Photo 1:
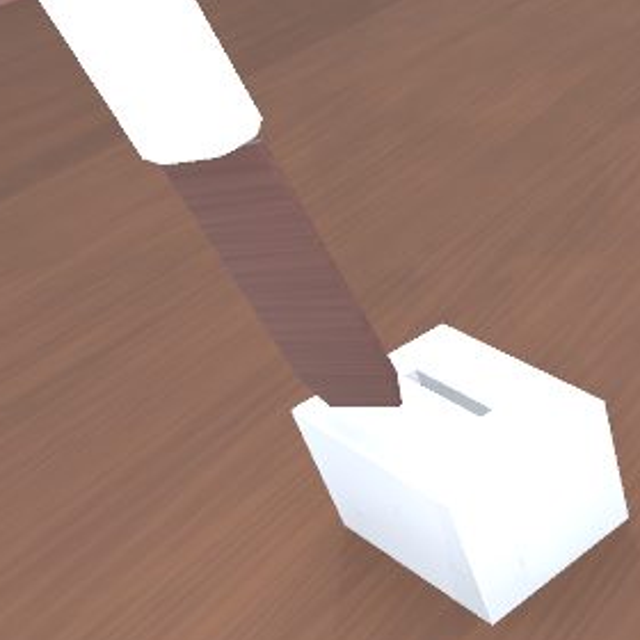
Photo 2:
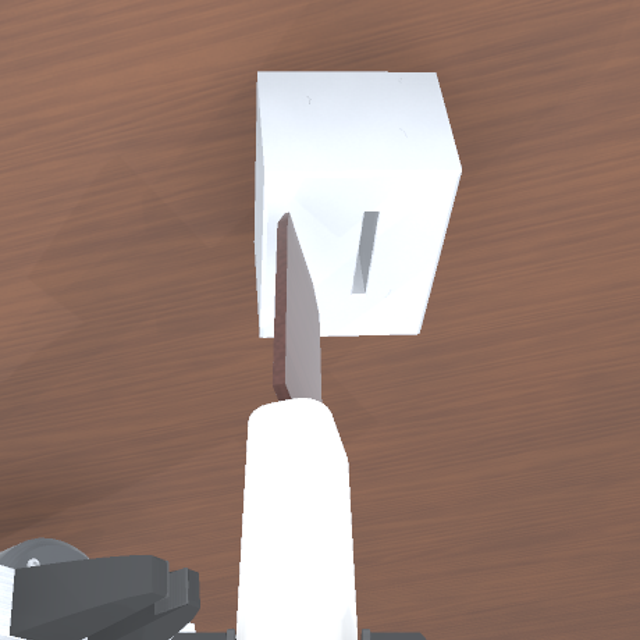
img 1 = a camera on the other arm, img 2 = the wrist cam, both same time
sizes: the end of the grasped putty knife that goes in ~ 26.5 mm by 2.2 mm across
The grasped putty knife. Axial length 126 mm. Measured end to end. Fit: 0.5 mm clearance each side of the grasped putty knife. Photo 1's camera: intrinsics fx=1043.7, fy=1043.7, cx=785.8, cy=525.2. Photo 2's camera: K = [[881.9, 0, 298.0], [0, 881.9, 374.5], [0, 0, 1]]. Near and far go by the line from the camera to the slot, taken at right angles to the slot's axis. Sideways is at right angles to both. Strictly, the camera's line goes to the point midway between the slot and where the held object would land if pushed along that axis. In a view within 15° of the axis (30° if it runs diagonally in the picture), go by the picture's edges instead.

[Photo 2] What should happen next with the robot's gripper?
Tilt the grasped putty knife's back end 3° right and 11° away from the camera, pivoting on its tip. Roll it 18° clockwise, as seen from its back end. Move the grasped putty knife 15 mm right and 9 mm away from the camera. Then slide it straight in.
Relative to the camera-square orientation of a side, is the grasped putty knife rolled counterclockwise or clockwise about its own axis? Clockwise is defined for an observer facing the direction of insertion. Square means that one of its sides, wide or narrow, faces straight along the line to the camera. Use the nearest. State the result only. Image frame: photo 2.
counterclockwise
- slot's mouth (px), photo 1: (447, 391)
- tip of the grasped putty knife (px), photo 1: (365, 405)
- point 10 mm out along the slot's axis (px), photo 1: (434, 353)
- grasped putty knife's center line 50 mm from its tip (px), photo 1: (230, 184)
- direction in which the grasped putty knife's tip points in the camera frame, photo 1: [0.24, 0.74, 0.63]
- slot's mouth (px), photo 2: (364, 255)
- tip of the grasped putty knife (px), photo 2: (299, 249)
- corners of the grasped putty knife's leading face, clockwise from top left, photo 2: (284, 213), (289, 212), (313, 284), (308, 285)
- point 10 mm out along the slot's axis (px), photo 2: (369, 287)
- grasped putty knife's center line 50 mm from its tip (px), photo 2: (299, 408)
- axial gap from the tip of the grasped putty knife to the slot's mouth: 4 mm
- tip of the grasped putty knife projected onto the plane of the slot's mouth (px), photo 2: (298, 238)
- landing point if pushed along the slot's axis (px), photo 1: (370, 418)
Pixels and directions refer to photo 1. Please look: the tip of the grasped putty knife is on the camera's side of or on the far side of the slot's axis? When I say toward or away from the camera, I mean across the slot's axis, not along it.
camera's side
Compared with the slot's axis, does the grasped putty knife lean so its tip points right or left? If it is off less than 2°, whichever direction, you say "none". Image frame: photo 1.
right
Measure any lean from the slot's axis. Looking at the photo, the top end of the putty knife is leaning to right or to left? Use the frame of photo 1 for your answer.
left
